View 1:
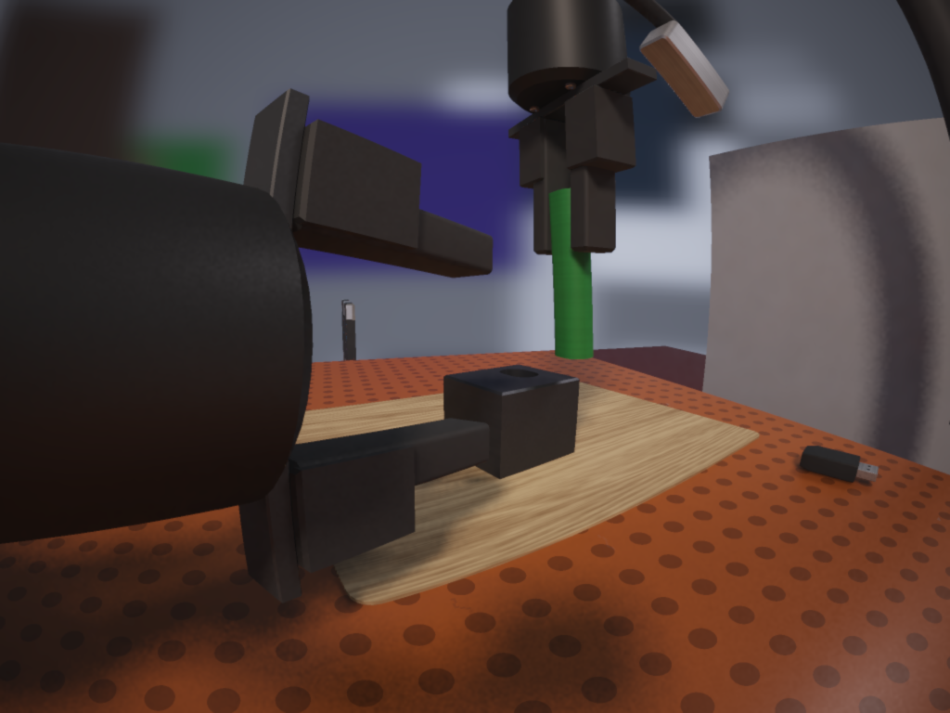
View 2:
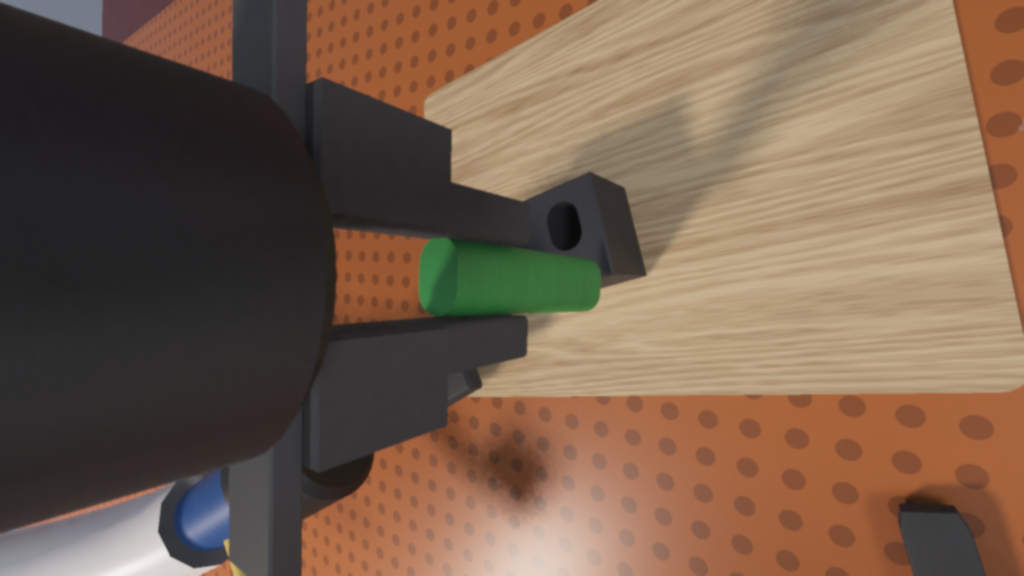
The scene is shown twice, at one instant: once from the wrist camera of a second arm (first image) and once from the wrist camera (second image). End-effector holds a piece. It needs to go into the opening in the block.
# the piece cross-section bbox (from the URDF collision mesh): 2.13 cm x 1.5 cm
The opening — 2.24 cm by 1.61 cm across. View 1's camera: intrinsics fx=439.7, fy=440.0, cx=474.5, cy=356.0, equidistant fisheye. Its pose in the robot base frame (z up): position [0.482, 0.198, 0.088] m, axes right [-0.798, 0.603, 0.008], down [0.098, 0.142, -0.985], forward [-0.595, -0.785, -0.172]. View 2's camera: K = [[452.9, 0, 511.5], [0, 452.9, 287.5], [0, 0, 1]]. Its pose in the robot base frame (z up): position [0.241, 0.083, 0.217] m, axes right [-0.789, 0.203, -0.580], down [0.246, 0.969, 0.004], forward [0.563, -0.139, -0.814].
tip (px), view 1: (573, 355)
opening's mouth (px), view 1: (518, 372)
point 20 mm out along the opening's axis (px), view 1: (519, 334)
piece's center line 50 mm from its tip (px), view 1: (571, 251)
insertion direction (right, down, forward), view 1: [-0.01, 0.98, 0.17]
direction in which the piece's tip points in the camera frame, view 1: [0.05, 0.99, 0.16]
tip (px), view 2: (583, 285)
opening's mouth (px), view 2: (564, 226)
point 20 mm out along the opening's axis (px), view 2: (540, 220)
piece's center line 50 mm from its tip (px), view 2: (505, 280)
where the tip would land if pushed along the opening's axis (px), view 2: (596, 285)
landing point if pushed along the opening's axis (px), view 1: (572, 380)
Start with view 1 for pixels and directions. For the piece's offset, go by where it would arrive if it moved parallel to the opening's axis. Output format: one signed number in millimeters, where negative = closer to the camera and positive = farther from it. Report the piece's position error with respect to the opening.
-13.8
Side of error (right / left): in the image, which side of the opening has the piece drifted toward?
Right
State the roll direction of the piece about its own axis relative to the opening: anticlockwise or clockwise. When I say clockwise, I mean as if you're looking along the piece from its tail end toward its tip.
clockwise
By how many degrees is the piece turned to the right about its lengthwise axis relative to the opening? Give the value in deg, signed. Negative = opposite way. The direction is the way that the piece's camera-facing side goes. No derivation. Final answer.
-16
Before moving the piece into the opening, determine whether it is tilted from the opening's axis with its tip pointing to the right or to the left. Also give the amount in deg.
right, 3°
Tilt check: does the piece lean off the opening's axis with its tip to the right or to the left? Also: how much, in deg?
right, 3°
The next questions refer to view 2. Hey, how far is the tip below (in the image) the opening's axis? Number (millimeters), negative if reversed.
23.6
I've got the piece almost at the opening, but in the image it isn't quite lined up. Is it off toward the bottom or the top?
bottom
